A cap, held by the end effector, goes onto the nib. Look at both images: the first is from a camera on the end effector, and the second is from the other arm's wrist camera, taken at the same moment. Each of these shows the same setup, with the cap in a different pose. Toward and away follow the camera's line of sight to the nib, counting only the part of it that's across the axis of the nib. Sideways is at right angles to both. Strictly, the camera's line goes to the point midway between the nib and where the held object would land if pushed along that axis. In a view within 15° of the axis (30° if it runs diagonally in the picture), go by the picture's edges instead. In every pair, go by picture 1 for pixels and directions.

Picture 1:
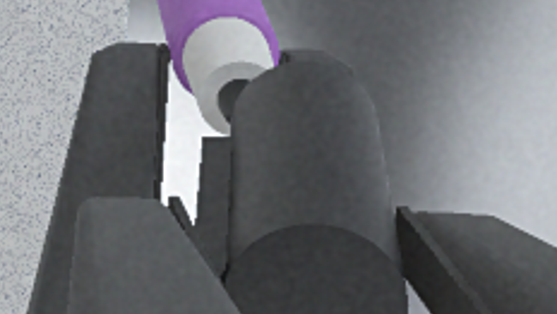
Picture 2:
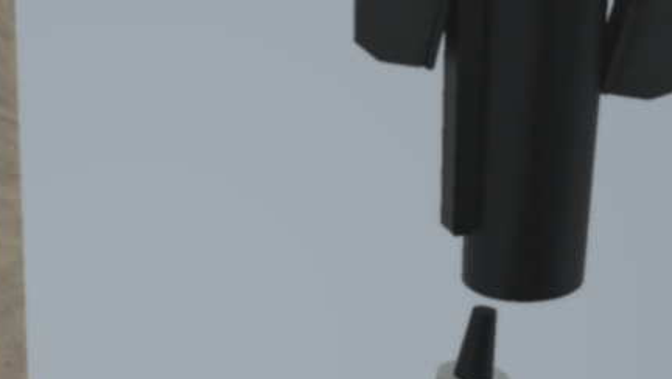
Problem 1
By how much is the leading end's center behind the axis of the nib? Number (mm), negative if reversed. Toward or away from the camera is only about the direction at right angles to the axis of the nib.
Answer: 0

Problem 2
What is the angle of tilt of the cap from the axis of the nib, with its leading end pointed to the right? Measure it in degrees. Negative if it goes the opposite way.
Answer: 7

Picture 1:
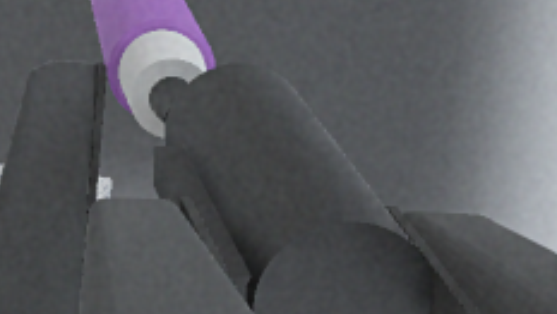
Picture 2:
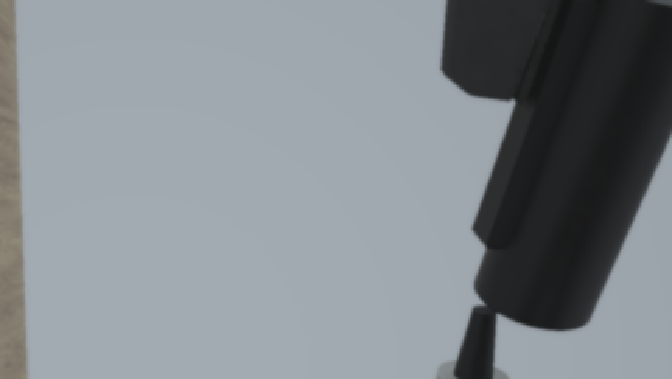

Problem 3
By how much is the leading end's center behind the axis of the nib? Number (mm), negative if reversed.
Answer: 2

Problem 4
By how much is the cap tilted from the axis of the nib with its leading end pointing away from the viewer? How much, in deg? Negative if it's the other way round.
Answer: -10

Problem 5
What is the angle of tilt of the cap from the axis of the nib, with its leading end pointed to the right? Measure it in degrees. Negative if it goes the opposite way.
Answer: -3

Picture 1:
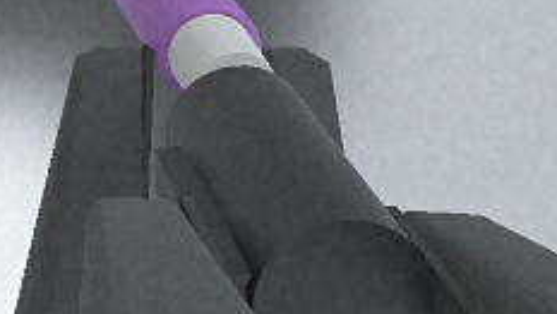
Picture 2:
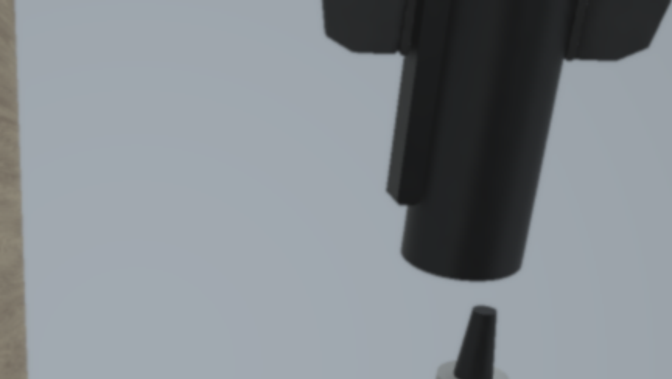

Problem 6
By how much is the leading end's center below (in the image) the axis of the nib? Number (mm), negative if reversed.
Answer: -1

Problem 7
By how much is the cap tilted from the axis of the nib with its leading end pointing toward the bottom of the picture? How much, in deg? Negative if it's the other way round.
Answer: -1

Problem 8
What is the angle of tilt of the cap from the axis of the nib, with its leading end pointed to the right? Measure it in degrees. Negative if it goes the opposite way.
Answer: 0
